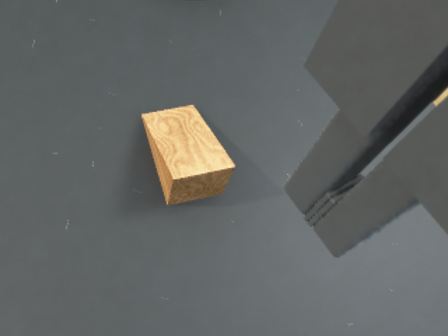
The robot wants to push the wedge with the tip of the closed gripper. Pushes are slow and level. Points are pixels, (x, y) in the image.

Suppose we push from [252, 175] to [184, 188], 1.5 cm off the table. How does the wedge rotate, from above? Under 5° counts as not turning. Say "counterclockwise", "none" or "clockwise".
clockwise
